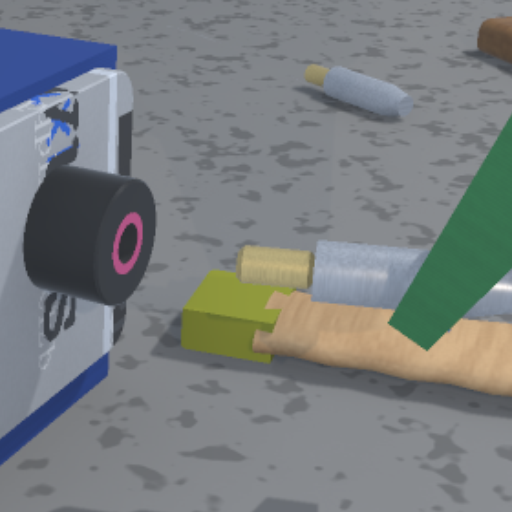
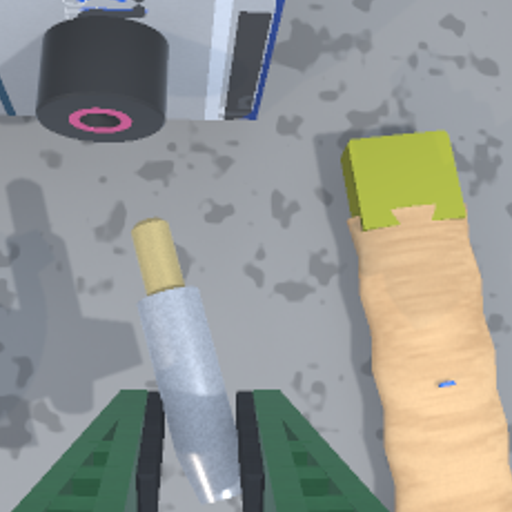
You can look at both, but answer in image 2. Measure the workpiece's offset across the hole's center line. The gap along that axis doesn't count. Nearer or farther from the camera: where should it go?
nearer

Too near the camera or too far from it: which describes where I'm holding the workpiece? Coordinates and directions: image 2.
Too far from it.

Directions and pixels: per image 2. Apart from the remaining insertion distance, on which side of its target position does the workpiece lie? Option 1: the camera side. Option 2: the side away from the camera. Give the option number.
2

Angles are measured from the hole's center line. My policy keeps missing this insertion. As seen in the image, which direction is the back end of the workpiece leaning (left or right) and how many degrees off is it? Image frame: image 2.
Right, 16.3 degrees

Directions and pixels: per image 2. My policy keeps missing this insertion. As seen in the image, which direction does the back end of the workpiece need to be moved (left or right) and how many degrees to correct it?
Left, 16.3 degrees

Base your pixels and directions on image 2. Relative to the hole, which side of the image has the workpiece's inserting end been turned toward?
Left

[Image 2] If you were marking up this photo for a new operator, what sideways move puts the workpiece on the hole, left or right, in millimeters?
Left, 7.6 mm

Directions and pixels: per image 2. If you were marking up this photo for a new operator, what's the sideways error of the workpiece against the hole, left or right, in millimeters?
Right, 7.6 mm
